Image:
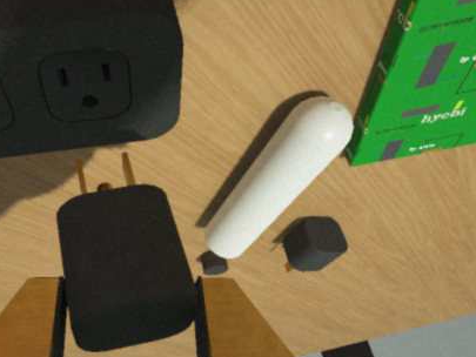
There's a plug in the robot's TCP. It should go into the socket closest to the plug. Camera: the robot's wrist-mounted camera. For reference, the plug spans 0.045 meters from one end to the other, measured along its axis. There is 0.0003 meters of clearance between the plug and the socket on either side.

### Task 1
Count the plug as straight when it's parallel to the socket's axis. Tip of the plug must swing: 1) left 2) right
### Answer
2
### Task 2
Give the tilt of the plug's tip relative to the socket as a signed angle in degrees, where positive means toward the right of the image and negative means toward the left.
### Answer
-6°
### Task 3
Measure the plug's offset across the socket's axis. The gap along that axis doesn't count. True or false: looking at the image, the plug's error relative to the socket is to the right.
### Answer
True
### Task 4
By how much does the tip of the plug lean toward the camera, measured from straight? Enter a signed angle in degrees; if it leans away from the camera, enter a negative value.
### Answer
-4°
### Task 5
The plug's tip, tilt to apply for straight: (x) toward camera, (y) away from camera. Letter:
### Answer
x
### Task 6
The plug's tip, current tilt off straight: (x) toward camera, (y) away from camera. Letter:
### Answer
y
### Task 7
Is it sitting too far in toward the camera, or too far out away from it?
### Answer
Too far out away from it
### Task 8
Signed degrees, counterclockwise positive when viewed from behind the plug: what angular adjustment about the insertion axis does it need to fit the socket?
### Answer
+3
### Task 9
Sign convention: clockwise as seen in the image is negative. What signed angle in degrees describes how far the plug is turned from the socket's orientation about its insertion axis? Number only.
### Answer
-3
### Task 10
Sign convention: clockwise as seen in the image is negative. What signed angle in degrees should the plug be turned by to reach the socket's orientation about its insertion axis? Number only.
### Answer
3
